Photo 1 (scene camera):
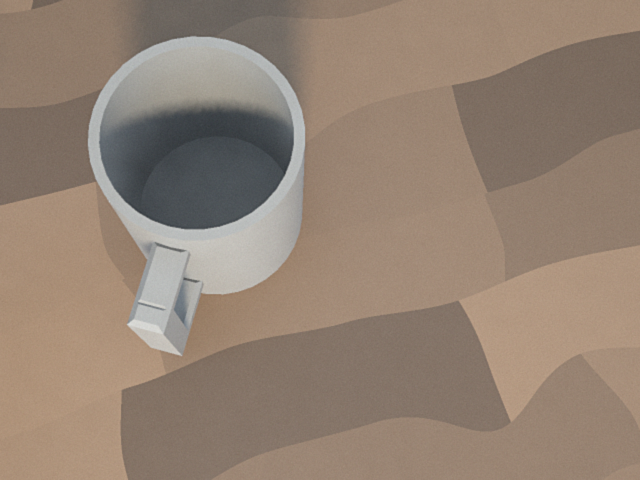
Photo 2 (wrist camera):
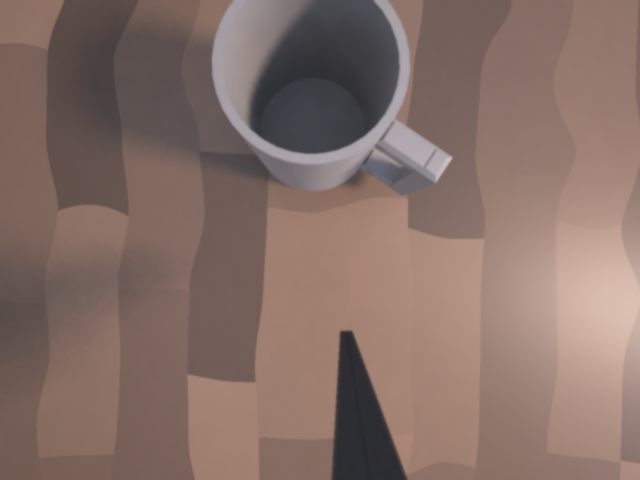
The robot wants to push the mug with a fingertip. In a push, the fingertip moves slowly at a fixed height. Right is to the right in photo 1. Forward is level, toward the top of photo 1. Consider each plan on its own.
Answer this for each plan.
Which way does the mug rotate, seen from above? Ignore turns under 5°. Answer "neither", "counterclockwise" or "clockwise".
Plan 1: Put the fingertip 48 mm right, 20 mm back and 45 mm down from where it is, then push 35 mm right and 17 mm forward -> counterclockwise
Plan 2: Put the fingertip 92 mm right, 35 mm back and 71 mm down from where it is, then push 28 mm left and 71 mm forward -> clockwise
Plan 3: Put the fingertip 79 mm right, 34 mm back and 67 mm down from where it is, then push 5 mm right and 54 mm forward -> neither
